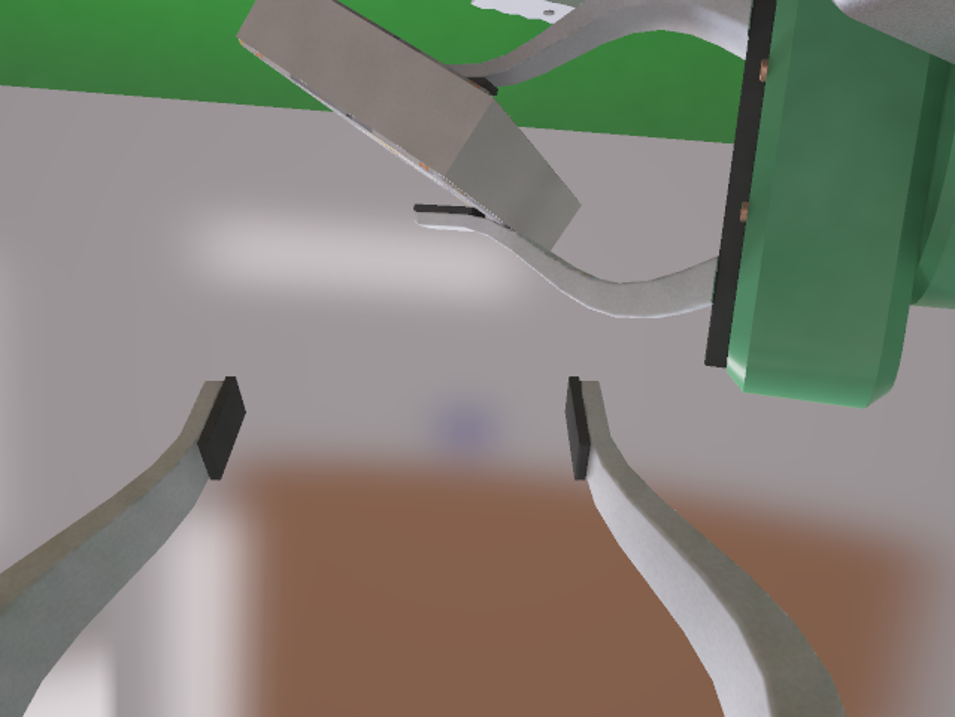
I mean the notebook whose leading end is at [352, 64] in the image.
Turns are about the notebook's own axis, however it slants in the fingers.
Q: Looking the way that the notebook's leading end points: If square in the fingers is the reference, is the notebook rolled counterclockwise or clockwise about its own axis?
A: Counterclockwise
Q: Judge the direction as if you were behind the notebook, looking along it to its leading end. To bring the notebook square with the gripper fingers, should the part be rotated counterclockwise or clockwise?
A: Clockwise
